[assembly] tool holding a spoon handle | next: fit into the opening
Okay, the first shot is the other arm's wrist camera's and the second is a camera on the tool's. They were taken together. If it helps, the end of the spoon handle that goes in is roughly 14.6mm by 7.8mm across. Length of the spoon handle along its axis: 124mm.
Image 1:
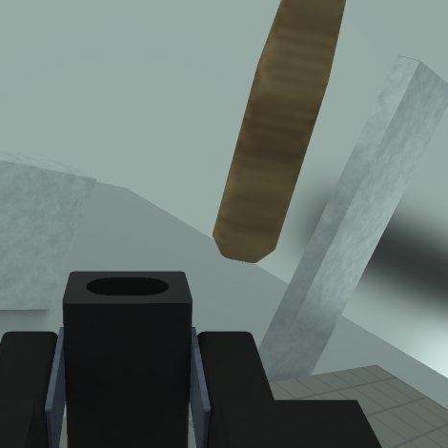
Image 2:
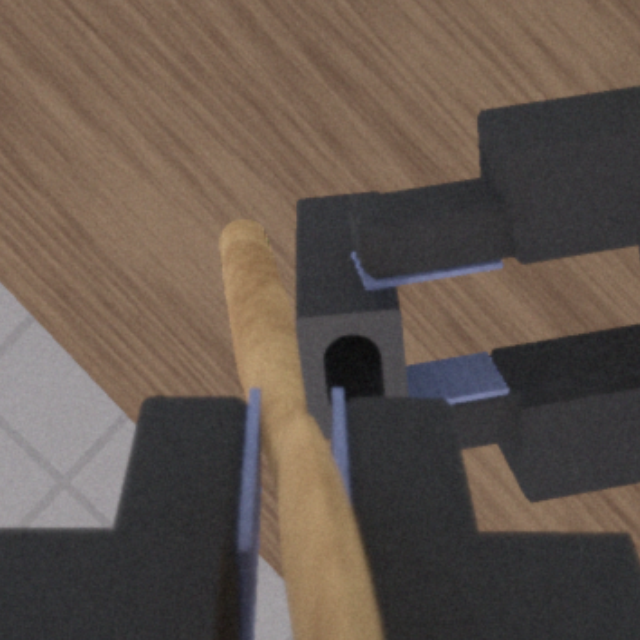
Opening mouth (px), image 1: (127, 286)
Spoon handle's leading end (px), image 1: (239, 256)
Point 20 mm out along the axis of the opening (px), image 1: (127, 189)
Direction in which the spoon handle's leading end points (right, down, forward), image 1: [-0.18, 0.90, 0.40]
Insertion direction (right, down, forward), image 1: [0.00, 0.96, 0.28]
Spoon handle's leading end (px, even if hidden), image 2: (244, 256)
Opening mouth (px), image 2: (354, 376)
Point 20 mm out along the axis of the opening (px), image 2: (359, 446)
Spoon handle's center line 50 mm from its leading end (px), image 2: (269, 363)
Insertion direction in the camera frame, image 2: [0.01, -0.38, 0.93]
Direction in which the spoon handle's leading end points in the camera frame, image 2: [-0.10, -0.19, 0.98]
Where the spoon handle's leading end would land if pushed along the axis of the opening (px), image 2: (244, 253)
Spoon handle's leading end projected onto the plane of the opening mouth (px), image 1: (239, 261)
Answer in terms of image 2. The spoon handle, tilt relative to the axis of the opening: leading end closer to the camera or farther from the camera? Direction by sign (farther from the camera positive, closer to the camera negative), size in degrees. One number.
11
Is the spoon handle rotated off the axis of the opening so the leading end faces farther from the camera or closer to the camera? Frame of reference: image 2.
Farther
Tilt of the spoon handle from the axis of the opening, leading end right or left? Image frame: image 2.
Left
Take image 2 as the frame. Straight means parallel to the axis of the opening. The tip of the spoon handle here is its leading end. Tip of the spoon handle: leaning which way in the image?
Left
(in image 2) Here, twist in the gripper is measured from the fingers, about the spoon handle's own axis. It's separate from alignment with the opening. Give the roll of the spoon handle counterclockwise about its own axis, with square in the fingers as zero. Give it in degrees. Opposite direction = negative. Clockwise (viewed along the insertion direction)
6
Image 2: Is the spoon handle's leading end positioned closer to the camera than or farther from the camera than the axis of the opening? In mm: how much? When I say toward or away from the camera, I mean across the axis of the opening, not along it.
Closer, 23.7 mm
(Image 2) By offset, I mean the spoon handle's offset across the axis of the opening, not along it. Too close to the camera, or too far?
Too close.
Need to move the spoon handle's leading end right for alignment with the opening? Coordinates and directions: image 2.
Yes
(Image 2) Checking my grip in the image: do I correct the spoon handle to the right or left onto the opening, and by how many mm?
Right, 18.6 mm
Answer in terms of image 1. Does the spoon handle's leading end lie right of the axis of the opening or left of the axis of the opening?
Right
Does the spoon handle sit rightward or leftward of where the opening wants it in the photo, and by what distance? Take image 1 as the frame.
Rightward, 23.8 mm
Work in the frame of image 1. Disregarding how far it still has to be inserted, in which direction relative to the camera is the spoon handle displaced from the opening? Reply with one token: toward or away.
away
